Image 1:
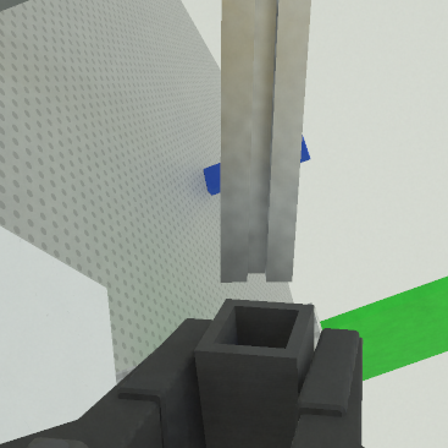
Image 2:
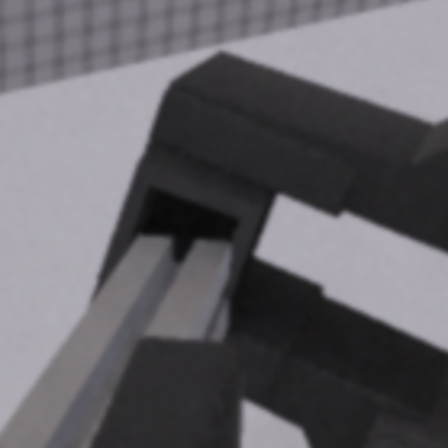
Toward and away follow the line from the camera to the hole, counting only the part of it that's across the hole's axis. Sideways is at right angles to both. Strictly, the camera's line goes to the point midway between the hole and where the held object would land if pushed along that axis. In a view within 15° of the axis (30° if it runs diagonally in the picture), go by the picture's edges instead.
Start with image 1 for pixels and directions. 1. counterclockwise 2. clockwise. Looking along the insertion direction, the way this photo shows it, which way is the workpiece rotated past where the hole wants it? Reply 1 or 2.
1

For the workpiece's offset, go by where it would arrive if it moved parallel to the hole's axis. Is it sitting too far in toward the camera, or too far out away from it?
Too far in toward the camera

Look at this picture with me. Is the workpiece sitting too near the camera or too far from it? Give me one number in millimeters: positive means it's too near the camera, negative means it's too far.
+2.3 mm

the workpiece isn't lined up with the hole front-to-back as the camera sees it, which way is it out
forward, toward the camera

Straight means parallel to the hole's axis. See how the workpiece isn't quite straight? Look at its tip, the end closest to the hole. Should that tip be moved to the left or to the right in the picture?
Right

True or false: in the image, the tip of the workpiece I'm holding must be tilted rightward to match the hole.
True
